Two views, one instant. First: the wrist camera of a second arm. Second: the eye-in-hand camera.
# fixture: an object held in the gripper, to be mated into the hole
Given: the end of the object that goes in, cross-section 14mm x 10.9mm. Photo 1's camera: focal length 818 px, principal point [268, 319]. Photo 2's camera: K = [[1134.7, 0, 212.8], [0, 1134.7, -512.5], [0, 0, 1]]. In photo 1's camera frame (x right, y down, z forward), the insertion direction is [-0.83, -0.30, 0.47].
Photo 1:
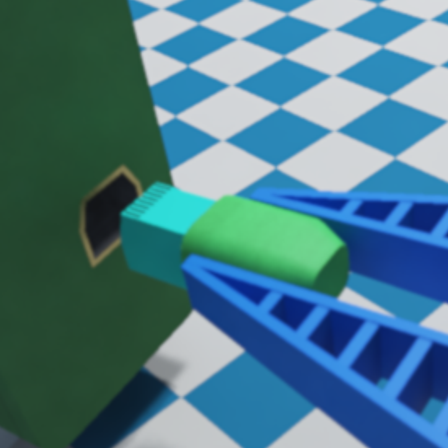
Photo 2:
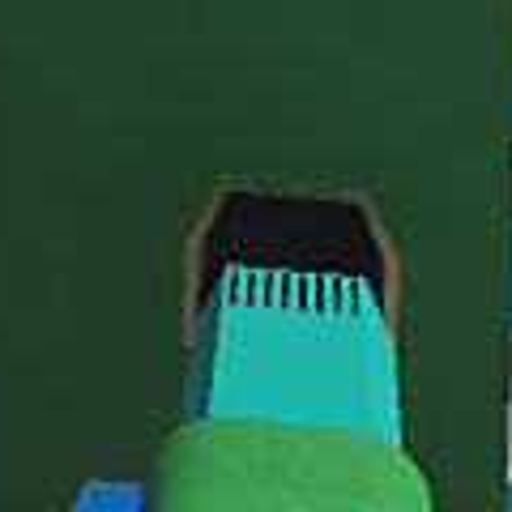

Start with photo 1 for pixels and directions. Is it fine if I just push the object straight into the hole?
Yes. It's lined up and straight, so push it straight in.
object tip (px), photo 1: [145, 222]
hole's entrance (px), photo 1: [112, 212]
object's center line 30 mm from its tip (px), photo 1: [285, 267]
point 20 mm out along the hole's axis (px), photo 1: [198, 240]
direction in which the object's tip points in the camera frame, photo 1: [-0.83, -0.30, 0.47]
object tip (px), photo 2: [292, 345]
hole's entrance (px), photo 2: [291, 269]
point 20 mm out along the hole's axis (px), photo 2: [283, 495]
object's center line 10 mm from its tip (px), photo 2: [289, 465]
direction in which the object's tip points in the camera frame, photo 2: [0.09, 0.00, 1.00]
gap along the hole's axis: 7.8 mm
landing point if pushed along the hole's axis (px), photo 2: [294, 270]
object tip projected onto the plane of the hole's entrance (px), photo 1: [113, 211]
